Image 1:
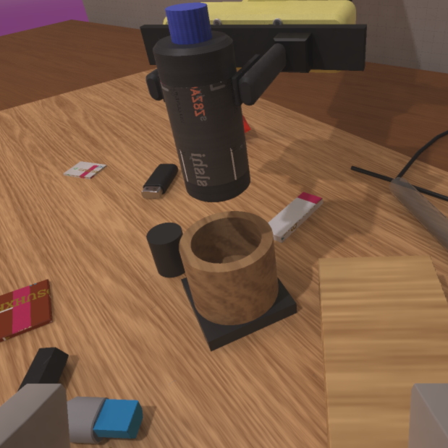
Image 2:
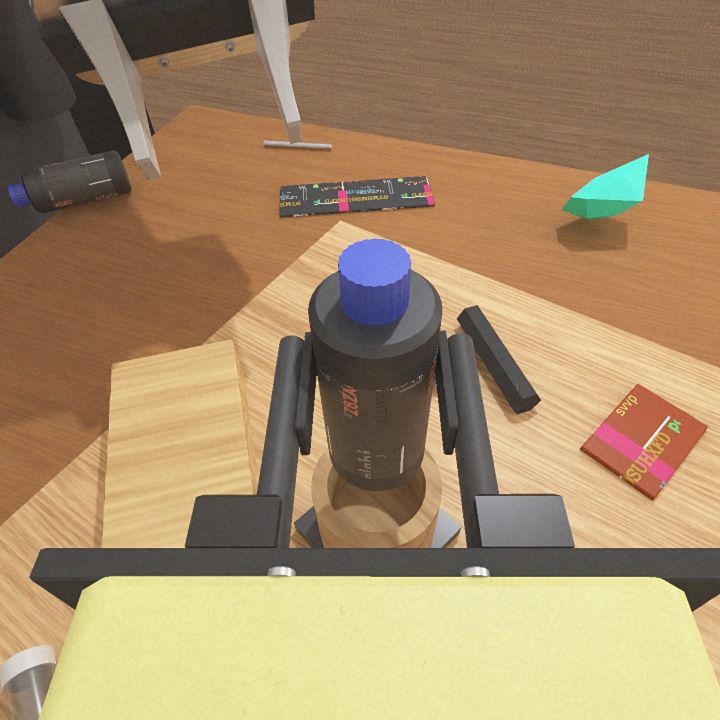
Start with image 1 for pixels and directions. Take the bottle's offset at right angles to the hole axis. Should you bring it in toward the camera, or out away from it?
In toward the camera

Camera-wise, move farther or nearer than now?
Nearer

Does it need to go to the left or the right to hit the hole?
left
